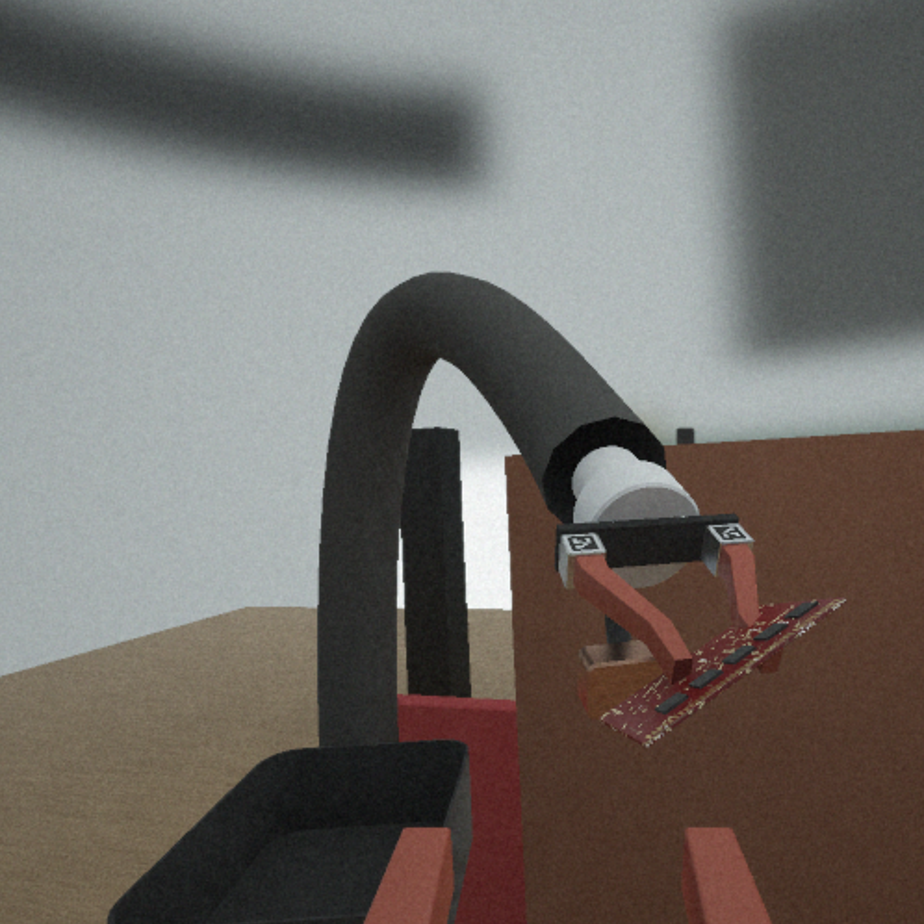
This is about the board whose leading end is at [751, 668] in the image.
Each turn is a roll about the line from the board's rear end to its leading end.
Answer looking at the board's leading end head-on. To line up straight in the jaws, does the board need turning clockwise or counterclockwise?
Clockwise

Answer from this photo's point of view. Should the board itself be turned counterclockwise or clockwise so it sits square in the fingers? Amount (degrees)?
Clockwise, 25 degrees

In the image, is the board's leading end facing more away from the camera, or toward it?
Toward

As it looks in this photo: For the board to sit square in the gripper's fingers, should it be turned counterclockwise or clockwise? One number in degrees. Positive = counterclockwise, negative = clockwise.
-25
